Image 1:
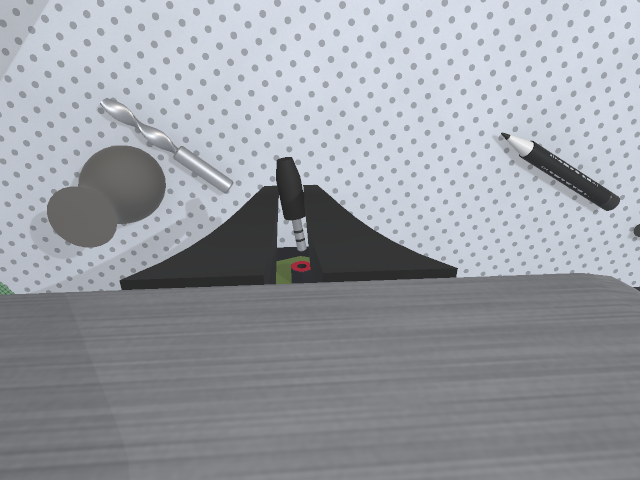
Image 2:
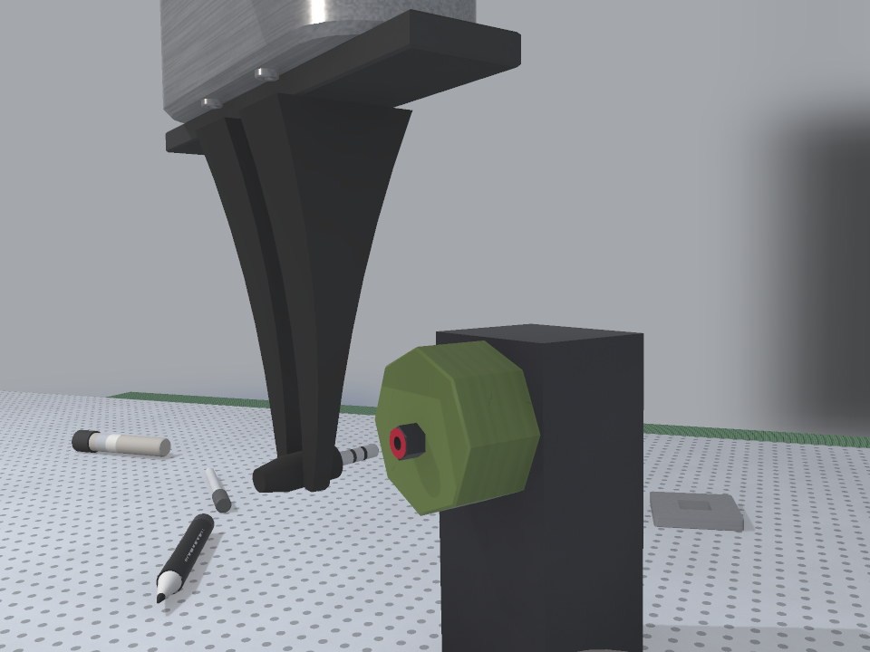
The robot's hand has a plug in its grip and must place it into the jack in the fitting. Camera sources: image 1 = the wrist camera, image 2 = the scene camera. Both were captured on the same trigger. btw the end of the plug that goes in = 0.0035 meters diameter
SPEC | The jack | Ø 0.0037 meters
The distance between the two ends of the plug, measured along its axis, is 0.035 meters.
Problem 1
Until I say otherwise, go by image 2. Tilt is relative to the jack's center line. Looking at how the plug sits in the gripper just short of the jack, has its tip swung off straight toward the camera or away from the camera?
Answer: Its tip has swung 8° away from the camera.
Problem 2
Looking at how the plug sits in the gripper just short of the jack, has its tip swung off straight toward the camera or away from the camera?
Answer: Its tip has swung 8° away from the camera.
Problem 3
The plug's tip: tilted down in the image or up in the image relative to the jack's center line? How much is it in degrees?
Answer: 4° up
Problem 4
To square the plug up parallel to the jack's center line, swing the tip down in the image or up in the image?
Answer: Down
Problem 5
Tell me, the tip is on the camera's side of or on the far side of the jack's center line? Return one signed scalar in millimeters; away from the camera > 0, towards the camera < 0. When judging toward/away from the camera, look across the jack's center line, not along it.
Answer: 0.5
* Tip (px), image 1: (302, 249)
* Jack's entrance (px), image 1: (301, 266)
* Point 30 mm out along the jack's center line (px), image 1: (300, 191)
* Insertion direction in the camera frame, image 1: [0.00, 0.91, 0.42]
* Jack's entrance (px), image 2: (397, 443)
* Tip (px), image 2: (375, 449)
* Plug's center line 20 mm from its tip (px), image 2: (312, 466)
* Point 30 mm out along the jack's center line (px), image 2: (293, 461)
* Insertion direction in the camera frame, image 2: [0.82, -0.06, 0.56]
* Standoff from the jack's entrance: 6.5 mm
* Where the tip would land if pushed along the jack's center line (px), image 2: (397, 446)
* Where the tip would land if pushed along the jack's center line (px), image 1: (302, 265)
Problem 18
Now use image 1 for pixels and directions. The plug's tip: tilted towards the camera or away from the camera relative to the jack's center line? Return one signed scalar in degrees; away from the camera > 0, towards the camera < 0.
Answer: -1
